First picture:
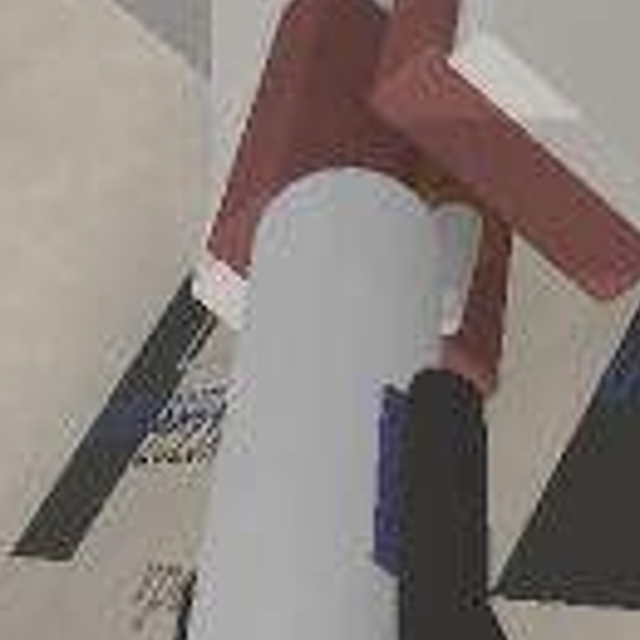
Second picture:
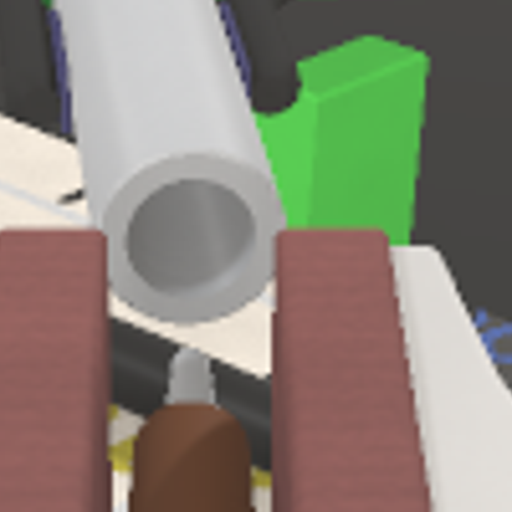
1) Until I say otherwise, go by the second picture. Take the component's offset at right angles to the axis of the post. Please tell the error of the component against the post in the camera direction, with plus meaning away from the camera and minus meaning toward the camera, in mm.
-8.4 mm

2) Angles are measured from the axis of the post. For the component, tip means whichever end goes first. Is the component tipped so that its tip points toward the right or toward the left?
Its tip points toward the right.

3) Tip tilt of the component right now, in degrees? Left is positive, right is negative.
-6°

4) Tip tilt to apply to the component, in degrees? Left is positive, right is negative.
+6°
